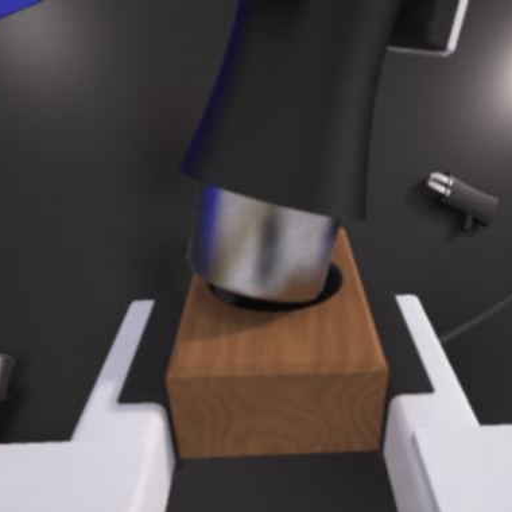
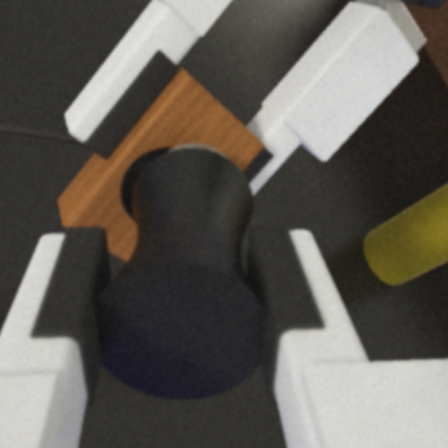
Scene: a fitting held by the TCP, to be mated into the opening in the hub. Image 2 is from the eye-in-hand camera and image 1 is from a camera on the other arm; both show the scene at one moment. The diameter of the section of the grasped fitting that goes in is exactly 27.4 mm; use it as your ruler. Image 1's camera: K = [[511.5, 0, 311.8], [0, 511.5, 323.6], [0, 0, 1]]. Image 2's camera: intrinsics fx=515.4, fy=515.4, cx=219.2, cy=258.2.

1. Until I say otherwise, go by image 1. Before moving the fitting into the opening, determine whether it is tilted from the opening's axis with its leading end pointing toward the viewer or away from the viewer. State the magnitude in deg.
toward, 13 deg

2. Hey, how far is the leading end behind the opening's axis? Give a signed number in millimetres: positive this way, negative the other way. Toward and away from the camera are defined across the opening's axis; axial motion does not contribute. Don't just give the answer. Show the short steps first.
Image 1: leading end at (254, 277), opening at (275, 276)
Image 2: leading end at (195, 182), opening at (165, 190)
Let g be the gap along the axis, d the offset away from image 1's camera, and s the offset to the right in image 1
s ≈ -4.3 mm
In image 1 it looks -0.1 mm out along the axis: 0.88 g + 0.47 d + 0.01 s = -0.1
In image 2 it looks 9.7 mm across the axis (right is positive): -0.92 d - 0.38 s = 9.7
Solving: g = 4.6 mm, d = -8.8 mm
Answer: -8.8

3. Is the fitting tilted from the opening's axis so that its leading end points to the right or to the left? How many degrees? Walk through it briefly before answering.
Leading end at (254, 277)
30 mm back along its center line: (291, 122)
If it were straight, that would be at (246, 119)
The difference has a component of 44.8 px to the right
At about 5.73 px/mm, that's 44.8 / 5.73 = 7.8 mm
Its tail end leans asin(7.8 / 30) = 15° that way, so its leading end points to the left
Answer: left, 15 deg
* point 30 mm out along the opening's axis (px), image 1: (271, 135)
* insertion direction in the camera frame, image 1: [-0.02, 0.84, 0.55]
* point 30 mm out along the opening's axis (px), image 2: (191, 234)
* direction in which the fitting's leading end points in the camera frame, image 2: [0.00, -0.53, 0.85]
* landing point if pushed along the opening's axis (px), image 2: (191, 176)
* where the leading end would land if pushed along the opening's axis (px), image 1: (255, 297)

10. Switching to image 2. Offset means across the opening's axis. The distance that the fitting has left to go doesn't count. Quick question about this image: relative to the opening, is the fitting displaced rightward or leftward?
It's displaced rightward.

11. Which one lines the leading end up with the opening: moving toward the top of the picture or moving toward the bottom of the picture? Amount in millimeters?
down, 3.4 mm

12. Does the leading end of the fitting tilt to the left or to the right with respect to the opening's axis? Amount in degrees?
right, 20 deg

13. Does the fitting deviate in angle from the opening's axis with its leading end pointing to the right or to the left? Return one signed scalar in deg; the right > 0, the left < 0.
+20
